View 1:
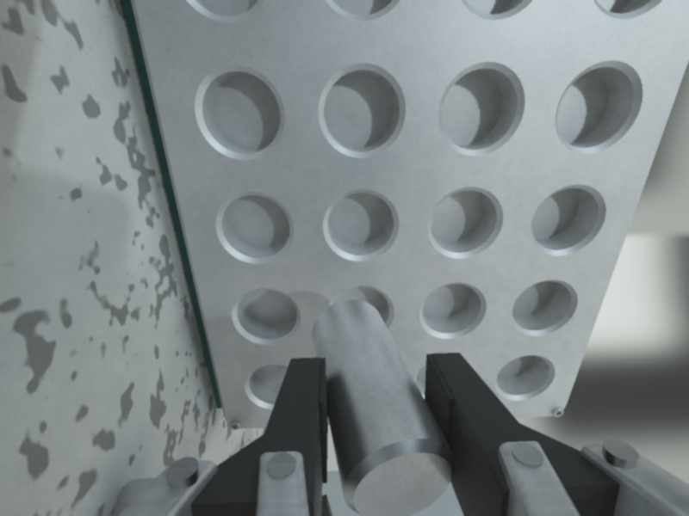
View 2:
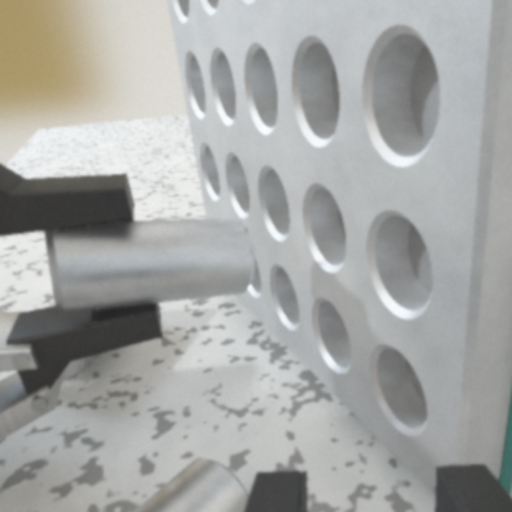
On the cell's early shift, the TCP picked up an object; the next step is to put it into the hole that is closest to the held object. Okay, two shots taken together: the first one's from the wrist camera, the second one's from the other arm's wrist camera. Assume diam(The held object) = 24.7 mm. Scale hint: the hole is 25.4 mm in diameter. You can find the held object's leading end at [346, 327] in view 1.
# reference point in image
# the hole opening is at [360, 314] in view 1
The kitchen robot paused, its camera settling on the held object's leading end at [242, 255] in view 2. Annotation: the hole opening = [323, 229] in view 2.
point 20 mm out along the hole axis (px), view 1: [364, 345]
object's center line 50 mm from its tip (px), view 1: [394, 461]
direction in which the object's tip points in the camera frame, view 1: [-0.20, -0.41, 0.89]
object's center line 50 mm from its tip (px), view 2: [73, 267]
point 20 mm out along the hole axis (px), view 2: [266, 242]
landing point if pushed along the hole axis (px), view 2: [308, 239]
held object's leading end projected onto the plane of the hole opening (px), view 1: [344, 291]

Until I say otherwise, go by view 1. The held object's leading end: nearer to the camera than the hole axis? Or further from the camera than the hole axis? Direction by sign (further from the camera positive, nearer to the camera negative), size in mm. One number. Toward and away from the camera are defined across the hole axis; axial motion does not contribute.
-12

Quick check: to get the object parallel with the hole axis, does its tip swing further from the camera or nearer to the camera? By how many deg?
further, 1°

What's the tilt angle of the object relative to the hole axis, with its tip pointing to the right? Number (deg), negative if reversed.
-10

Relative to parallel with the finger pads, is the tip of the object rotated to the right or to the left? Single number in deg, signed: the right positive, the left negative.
-10

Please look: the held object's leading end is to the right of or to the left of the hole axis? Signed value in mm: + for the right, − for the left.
-6

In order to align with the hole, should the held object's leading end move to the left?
no

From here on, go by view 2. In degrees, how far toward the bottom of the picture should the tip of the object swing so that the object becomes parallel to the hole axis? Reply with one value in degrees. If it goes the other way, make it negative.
-9
